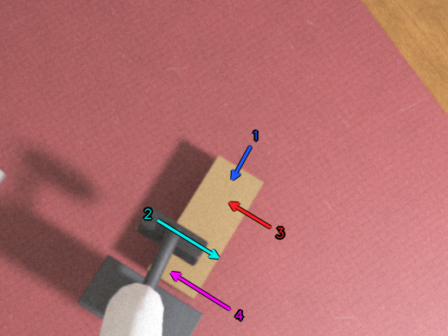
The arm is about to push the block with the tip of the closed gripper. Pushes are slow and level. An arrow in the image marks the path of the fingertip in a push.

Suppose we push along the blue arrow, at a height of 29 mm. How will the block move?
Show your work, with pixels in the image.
The push goes from [250, 146] to [232, 178].
In the image, it goes mostly down.
The center of mass is at [205, 227].
The push's line passes through the center of mass.
Pushing down, through the center of mass, slides it with almost no turn.
Answer: It slides along with almost no turn.
